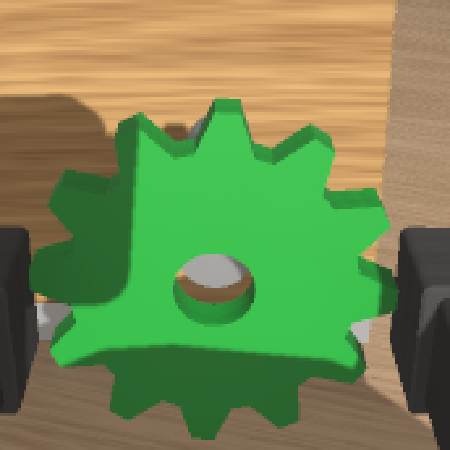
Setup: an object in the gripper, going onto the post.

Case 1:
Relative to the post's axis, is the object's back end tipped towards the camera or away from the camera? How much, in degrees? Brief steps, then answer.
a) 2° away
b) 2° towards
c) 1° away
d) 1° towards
Leading end at (214, 269)
10 mm back along its center line: (214, 299)
If it were straight, that would be at (213, 301)
The difference has a component of 1.7 px towards the camera
At about 5.57 px/mm, that's 1.7 / 5.57 = 0.3 mm
Its back end leans asin(0.3 / 10) = 2° that way, so its leading end points away from the camera
Answer: b
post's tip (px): (215, 254)
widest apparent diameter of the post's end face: 77 px
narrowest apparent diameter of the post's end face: 67 px
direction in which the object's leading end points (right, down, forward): [0.00, -0.50, 0.87]
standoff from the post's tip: 2.7 mm
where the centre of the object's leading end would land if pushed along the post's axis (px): (214, 261)
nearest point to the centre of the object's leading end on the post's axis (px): (215, 262)
